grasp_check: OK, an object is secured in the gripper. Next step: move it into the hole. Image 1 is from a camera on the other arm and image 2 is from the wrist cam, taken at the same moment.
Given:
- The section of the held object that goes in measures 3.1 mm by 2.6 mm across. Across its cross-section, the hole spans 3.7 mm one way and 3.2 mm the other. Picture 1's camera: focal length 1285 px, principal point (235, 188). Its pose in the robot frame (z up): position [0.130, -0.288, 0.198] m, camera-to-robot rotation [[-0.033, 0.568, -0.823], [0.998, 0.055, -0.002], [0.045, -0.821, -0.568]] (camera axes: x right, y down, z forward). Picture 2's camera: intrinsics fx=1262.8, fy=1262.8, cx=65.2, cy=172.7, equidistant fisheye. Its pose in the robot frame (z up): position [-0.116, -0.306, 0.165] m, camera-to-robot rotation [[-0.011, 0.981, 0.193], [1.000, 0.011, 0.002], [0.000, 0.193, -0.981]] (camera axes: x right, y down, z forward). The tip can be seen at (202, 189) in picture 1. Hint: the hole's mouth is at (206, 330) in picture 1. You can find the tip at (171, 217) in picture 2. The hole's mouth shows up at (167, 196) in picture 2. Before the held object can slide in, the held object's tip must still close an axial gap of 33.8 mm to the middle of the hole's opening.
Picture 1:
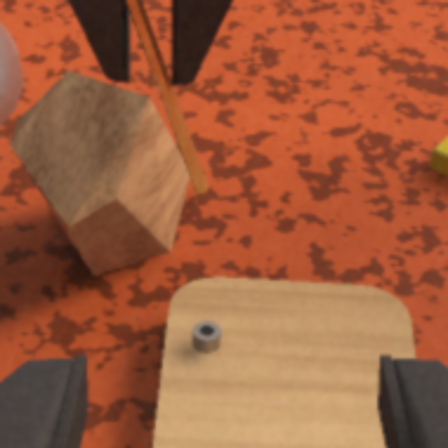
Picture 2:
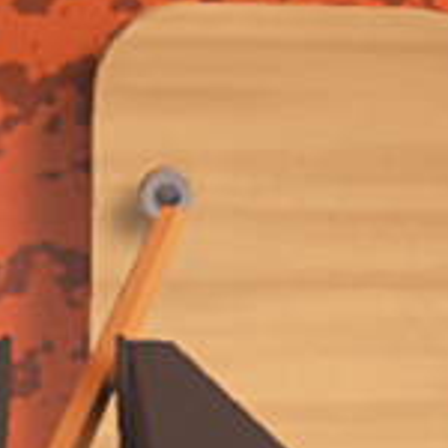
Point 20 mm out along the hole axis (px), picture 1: (210, 258)
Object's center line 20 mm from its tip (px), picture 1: (177, 121)
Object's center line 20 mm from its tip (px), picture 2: (126, 318)
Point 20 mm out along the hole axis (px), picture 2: (181, 235)
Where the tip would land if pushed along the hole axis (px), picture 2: (149, 155)
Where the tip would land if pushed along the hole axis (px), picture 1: (197, 314)

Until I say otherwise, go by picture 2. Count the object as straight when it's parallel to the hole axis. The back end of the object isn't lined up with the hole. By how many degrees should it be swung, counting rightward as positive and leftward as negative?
+15.1°

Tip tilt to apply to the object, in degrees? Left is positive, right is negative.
+15.1°

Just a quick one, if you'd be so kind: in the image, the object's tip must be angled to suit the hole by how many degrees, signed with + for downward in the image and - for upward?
+12.2°

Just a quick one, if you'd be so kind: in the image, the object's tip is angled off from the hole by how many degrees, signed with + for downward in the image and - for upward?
-12.2°

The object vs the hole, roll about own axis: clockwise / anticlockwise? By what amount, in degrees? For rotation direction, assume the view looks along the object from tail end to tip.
Can't tell exactly from this view: probably between 15.0° clockwise and 14.0° anticlockwise. I'd look again from closer, or from another side.

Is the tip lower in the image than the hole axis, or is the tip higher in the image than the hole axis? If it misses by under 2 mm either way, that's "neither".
Higher

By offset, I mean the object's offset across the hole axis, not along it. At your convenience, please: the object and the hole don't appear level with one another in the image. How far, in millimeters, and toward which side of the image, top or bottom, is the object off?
Toward the top, 5.3 mm

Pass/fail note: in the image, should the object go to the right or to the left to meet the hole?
To the right

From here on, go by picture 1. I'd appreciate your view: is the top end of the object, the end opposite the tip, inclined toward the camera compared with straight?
Yes
